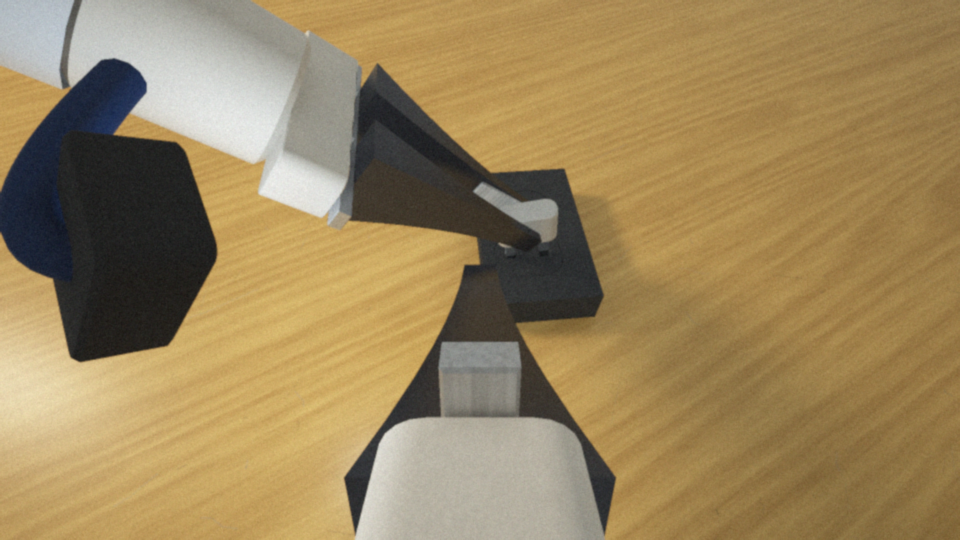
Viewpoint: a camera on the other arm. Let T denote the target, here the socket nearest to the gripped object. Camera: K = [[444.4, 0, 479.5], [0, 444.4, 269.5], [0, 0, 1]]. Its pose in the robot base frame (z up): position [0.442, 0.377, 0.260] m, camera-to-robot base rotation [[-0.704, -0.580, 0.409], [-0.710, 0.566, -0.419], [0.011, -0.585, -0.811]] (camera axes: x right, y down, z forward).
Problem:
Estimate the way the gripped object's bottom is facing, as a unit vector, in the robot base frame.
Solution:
[-0.06, -0.10, -0.99]

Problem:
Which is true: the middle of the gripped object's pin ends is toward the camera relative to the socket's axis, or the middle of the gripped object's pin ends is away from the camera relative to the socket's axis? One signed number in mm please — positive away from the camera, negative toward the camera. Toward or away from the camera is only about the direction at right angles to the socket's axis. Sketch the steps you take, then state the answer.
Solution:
Bottom at [527, 251], socket at [528, 254]
Gap along the axis ≈ 3.4 mm
Pushed straight in, it lands at [526, 254]
Its miss has a component of 0.4 px toward the camera
Scale that way ≈ 1.18 px/mm
Offset = 0.4 / 1.18 = 0.3 mm
Answer: -0.3

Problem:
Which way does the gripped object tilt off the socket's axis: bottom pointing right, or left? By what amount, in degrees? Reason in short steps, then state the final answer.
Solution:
Bottom at [527, 251]
30 mm back along its center line: [526, 221]
If it were straight, that would be at [531, 220]
The difference has a component of 5.3 px left
At about 1.66 px/mm, that's 5.3 / 1.66 = 3.2 mm
Its rear end leans asin(3.2 / 30) = 6° that way, so its bottom points right
Answer: Right, 6°

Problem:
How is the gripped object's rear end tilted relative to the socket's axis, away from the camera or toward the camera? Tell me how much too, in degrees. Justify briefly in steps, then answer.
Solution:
If it were straight, the gripped object would be seen about 39° from end-on
It's seen about 36° from end-on
Its rear end leans 39 - 36 = 3° toward the camera, so its bottom points away from the camera
Answer: Toward, 3°

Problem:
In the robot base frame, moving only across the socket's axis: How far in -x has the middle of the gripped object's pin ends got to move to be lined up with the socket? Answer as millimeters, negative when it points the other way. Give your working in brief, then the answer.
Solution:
Move right ≈ 1.2 mm, along [-0.82, -0.57, 0.00]
Move away from the camera ≈ 0.3 mm, along [0.57, -0.82, 0.00]
x: 1.2 × -0.82 + 0.3 × 0.57 = -0.8 mm
Answer: +0.8

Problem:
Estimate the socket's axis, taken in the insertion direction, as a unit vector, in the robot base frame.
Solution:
[0.00, 0.00, -1.00]
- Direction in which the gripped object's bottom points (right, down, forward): [0.10, 0.56, 0.82]
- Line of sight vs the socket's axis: 38°
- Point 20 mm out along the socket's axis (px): [531, 234]
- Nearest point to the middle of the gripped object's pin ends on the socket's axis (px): [528, 250]
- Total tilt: 7°
